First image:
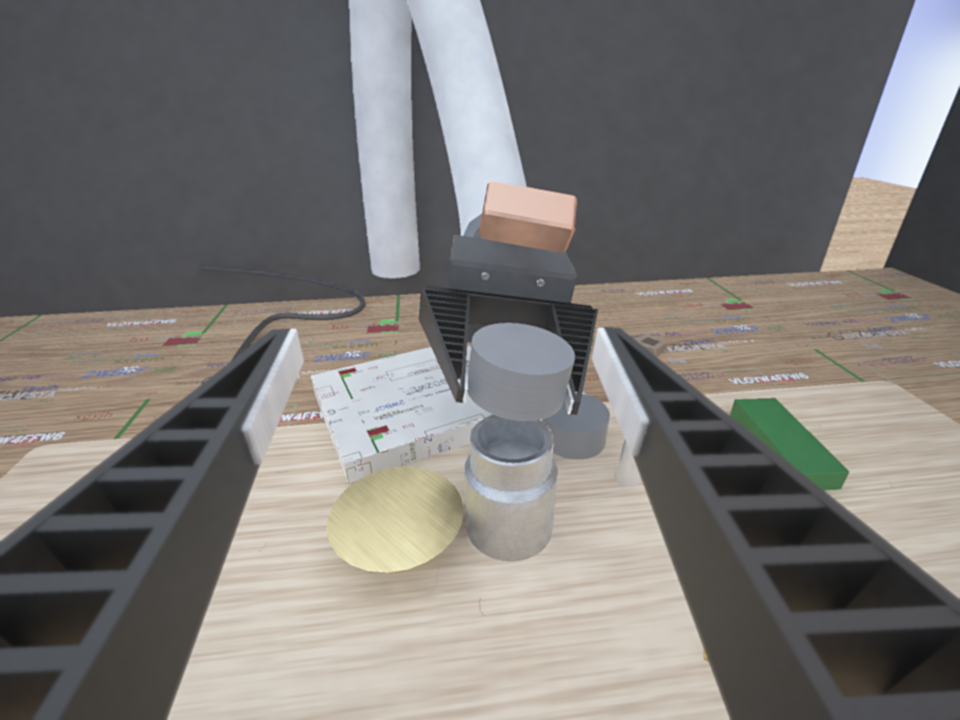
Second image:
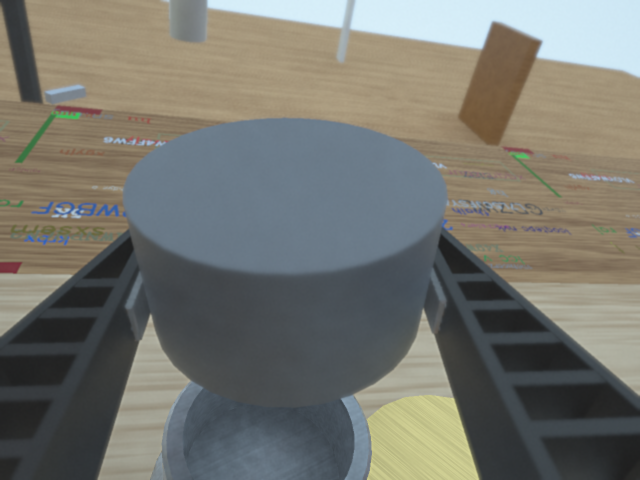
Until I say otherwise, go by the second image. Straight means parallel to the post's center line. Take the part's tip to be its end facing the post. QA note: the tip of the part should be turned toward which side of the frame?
Left

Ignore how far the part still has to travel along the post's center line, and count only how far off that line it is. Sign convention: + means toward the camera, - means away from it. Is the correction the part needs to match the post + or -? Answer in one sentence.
The correction is +.

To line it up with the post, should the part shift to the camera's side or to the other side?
the camera's side

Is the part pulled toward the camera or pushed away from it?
pushed

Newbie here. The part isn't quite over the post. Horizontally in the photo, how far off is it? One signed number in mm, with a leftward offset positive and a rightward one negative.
+1 mm

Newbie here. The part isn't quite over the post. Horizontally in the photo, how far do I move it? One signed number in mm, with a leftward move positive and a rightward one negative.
-1 mm

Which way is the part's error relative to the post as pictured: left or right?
Left
